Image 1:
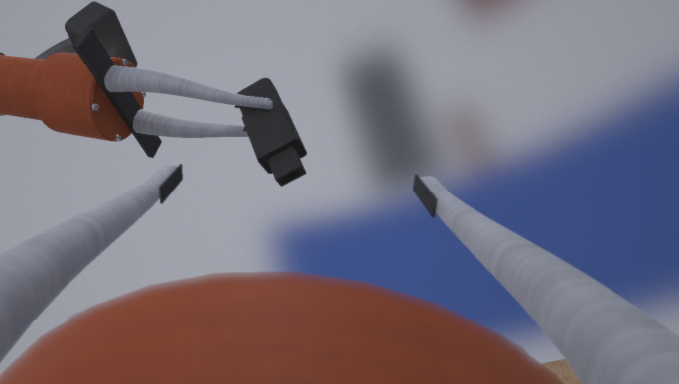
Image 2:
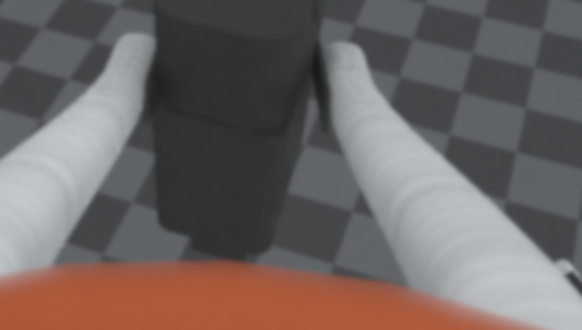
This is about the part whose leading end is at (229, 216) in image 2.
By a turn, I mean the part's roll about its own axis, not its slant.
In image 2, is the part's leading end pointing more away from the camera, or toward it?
Away
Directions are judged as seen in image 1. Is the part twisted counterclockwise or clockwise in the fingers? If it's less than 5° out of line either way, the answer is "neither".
Counterclockwise
